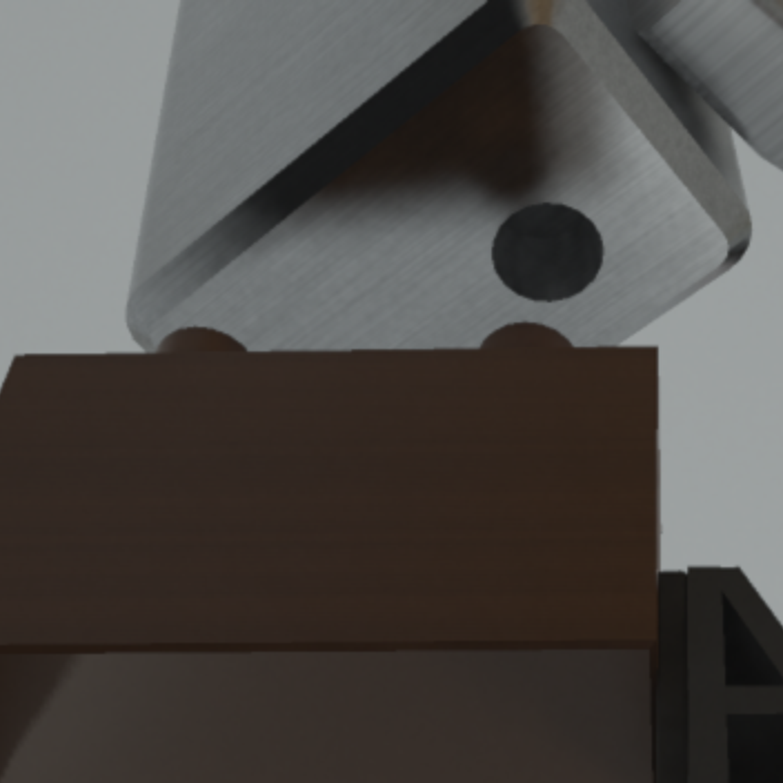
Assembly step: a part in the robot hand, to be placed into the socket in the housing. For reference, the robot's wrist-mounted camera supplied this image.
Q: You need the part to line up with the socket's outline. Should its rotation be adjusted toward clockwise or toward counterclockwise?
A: It should be adjusted toward counterclockwise.
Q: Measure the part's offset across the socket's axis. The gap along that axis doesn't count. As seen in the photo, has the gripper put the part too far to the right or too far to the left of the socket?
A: It has put it too far to the left.
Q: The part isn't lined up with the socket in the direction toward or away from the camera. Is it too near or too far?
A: Too near
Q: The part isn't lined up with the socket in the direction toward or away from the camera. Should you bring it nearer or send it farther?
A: Farther
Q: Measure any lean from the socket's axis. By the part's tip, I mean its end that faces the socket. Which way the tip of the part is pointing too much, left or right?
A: It points too much to the right.
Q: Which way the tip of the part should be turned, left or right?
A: It should be turned to the left.
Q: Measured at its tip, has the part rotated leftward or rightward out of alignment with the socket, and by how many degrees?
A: Rightward, 6°
